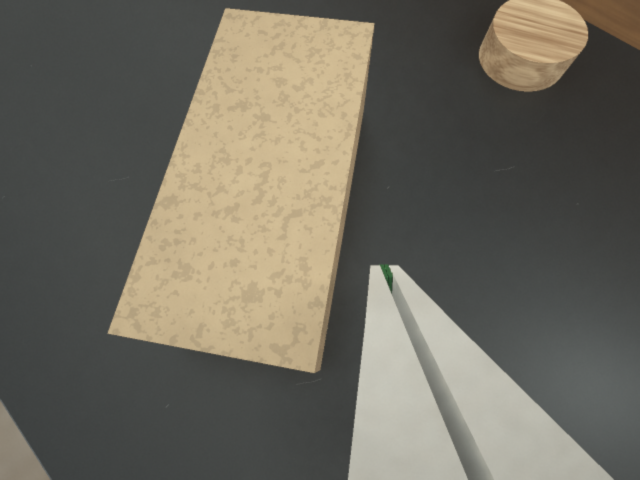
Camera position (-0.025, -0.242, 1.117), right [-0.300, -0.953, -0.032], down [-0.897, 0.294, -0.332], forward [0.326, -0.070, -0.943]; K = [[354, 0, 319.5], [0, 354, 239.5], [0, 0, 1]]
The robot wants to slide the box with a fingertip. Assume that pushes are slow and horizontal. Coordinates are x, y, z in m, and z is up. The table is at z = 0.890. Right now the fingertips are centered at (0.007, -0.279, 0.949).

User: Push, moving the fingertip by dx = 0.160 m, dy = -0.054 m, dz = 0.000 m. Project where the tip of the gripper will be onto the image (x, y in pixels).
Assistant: (372, 17)

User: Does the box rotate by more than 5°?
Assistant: No

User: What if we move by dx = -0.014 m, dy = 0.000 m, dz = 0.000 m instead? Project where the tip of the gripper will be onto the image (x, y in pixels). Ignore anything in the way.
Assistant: (394, 302)

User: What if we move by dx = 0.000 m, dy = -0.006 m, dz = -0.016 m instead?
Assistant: (390, 277)
